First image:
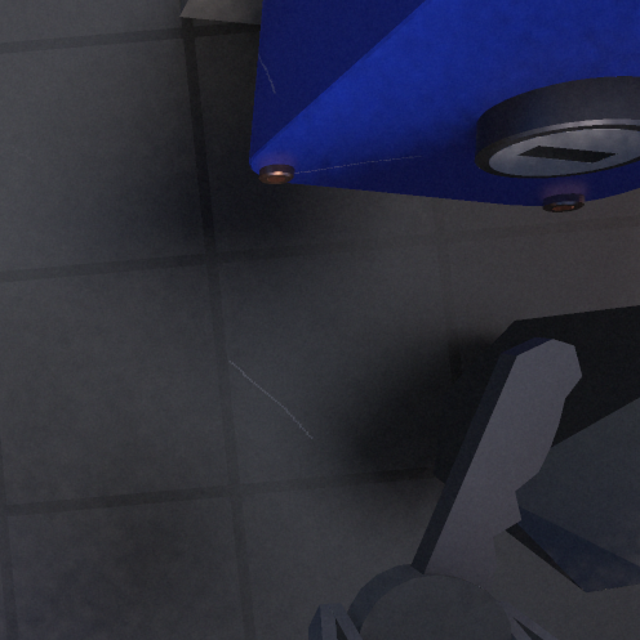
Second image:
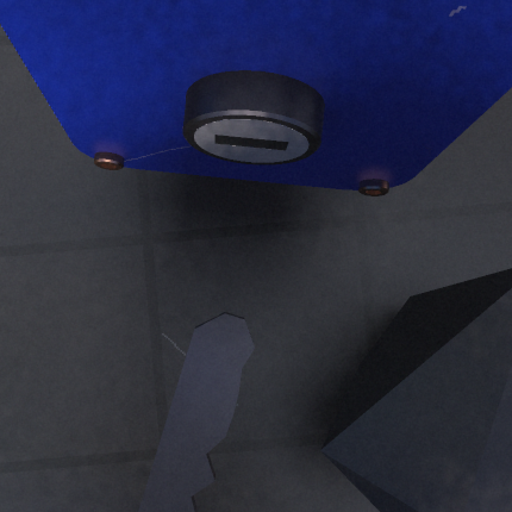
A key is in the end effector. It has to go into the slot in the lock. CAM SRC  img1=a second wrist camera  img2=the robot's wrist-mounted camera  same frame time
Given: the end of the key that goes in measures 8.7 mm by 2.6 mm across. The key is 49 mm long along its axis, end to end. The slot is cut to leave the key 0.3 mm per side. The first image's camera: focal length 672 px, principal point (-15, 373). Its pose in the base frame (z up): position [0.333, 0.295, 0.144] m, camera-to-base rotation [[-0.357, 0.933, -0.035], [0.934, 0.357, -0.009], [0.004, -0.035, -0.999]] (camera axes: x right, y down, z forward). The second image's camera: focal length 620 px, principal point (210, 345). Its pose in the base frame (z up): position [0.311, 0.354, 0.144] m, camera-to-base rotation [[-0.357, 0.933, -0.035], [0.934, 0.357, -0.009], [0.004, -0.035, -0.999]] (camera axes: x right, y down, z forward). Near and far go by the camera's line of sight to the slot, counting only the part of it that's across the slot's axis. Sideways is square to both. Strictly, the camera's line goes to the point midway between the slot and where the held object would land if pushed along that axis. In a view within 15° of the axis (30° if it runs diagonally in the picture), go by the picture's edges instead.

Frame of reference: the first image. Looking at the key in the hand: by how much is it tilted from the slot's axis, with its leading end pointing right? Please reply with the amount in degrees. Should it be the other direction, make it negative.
15
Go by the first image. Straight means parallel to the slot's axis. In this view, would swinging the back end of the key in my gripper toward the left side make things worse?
Yes
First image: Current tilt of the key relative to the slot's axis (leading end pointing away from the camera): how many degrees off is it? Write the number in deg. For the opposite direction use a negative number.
0
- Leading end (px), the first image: (554, 341)
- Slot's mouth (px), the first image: (566, 154)
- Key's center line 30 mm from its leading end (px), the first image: (453, 572)
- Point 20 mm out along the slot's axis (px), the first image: (554, 321)
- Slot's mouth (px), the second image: (251, 142)
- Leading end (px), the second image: (234, 315)
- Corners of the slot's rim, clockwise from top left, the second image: (215, 134), (288, 141), (285, 150), (214, 143)
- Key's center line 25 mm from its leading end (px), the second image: (178, 494)
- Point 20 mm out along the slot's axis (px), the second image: (235, 297)
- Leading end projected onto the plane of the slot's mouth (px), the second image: (251, 142)
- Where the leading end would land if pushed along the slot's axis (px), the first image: (567, 154)
